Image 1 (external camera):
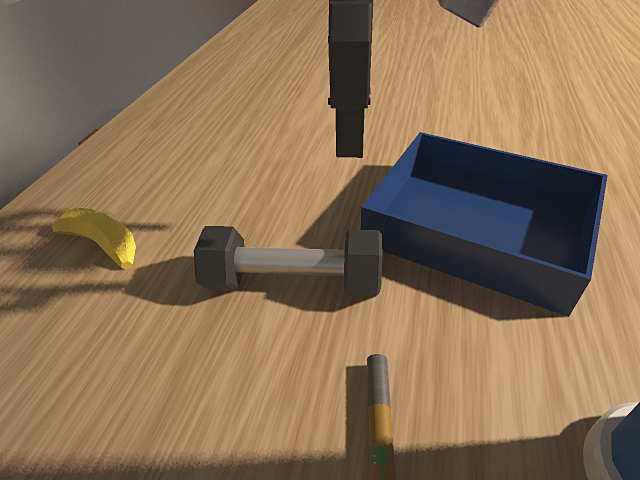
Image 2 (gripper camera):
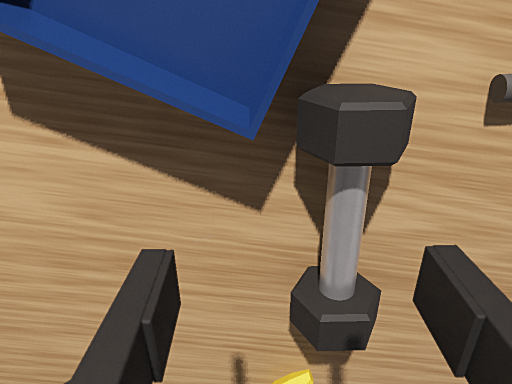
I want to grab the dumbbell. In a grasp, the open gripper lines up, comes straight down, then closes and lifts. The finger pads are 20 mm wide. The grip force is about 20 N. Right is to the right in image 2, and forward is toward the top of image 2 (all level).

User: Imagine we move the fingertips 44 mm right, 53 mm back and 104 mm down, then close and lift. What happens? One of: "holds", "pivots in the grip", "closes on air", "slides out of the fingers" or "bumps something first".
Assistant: slides out of the fingers

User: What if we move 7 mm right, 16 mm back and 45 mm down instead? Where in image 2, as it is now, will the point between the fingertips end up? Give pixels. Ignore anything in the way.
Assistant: [300, 235]

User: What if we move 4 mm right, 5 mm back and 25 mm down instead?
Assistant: [301, 239]

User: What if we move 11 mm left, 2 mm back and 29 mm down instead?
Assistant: [258, 228]

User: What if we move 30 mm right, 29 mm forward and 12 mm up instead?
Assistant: [447, 206]

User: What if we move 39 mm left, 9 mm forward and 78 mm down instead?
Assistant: [195, 151]

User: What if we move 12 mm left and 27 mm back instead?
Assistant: [256, 344]
